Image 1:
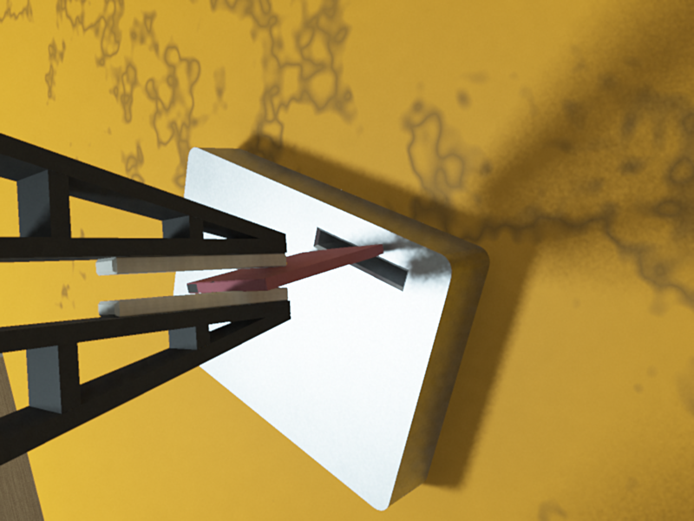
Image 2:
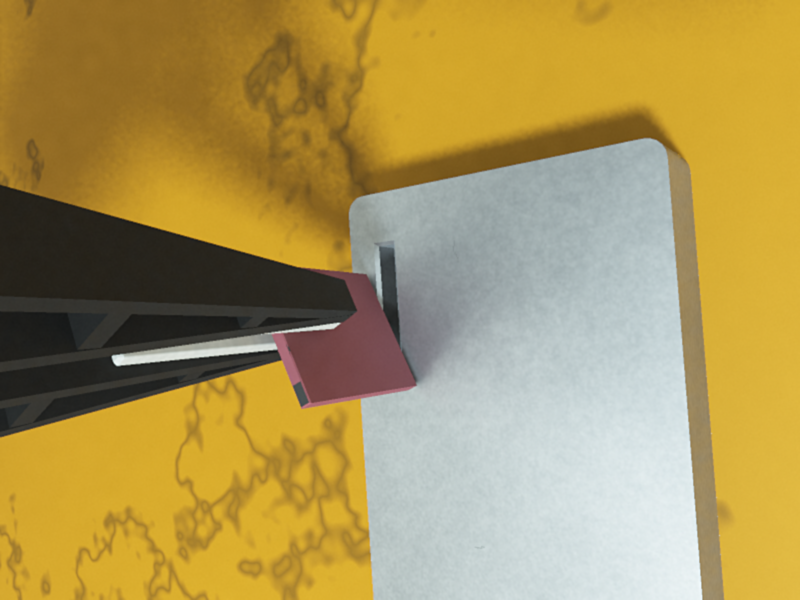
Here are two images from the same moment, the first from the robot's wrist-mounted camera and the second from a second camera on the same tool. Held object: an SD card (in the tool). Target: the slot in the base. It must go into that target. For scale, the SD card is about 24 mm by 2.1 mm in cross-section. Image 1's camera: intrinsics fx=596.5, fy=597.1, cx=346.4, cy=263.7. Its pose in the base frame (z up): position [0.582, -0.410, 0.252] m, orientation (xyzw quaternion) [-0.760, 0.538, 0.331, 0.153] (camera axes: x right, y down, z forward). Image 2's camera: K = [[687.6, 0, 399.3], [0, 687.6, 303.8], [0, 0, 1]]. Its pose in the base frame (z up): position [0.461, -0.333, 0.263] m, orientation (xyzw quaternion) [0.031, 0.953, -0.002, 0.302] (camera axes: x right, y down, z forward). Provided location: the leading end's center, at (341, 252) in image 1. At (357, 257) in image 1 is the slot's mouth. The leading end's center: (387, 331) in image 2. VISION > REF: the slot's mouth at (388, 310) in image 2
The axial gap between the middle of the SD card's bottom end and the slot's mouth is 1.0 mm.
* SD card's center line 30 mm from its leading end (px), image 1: (232, 284)
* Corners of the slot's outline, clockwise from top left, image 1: (318, 230), (405, 271), (401, 287), (315, 244)
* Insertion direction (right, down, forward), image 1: [0.67, -0.12, 0.73]
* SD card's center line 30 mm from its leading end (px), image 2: (285, 333)
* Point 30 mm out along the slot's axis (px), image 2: (276, 315)
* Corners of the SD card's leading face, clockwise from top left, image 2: (359, 279), (367, 274), (417, 385), (408, 390)
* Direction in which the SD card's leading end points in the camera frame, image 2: [0.51, 0.02, 0.86]
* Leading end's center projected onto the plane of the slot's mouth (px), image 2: (390, 330)
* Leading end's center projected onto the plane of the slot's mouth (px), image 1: (344, 252)
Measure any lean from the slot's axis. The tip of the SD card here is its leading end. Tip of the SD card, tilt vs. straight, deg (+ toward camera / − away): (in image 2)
-4.5°
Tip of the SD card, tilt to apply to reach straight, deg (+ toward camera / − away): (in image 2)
4.5°
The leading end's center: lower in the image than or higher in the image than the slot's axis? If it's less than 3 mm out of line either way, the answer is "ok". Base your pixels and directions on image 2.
Lower
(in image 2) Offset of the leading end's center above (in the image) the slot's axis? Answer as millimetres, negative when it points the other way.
-3.9
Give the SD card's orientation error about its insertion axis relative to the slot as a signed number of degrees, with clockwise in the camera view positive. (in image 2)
-24.7°
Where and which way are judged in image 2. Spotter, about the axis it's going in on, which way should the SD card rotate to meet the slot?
Clockwise
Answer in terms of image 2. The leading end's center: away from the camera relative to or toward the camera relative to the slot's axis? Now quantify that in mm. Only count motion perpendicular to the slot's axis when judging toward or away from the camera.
Toward, 0.2 mm
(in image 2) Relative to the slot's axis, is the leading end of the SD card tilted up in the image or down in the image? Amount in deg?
Down, 1.7°
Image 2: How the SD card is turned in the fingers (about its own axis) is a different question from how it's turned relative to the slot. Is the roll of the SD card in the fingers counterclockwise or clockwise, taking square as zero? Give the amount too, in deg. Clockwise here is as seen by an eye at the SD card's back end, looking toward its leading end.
Clockwise, 0.1°
